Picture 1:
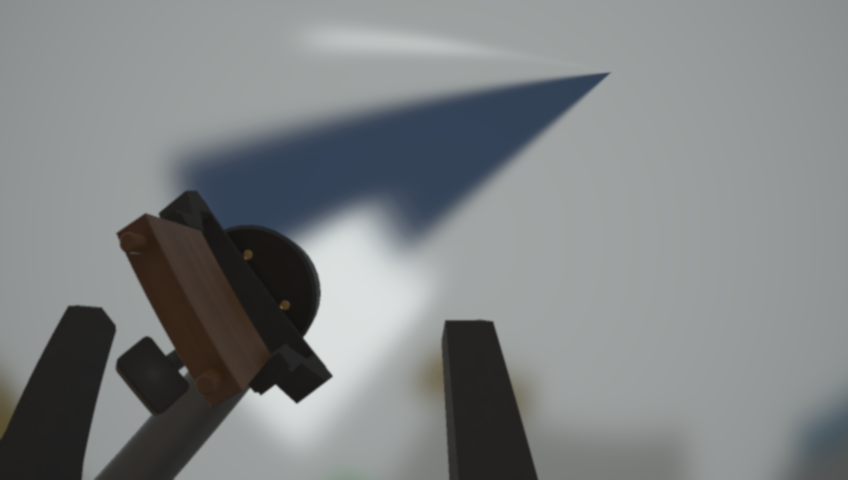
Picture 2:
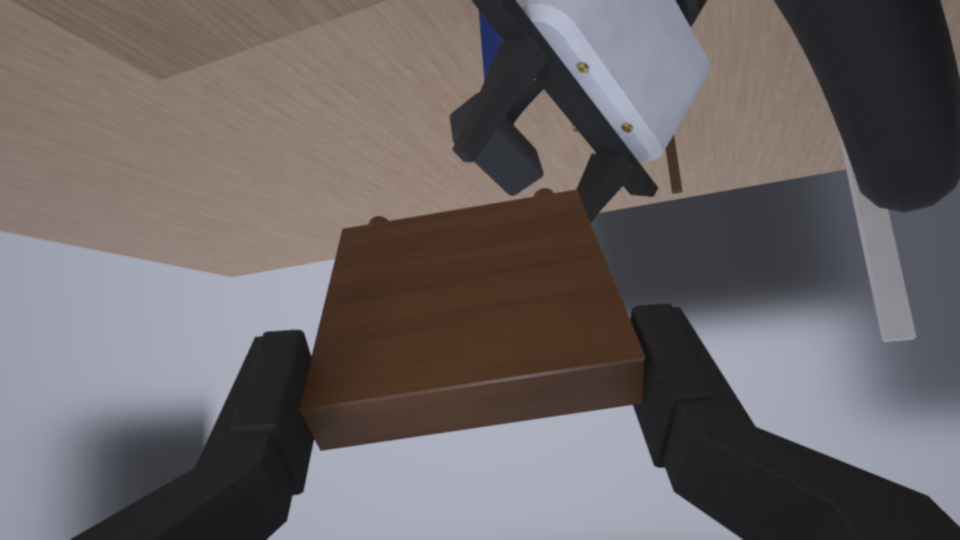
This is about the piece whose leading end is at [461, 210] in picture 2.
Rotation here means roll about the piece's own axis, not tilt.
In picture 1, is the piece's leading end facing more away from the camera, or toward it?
Toward

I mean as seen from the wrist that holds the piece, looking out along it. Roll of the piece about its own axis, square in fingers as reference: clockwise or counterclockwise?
Counterclockwise

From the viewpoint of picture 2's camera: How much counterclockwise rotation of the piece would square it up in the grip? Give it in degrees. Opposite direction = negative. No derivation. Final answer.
-7

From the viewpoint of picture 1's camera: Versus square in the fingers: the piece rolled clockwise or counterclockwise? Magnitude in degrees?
Clockwise, 7°

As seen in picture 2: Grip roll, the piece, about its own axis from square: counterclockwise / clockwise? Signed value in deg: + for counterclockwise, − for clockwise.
7
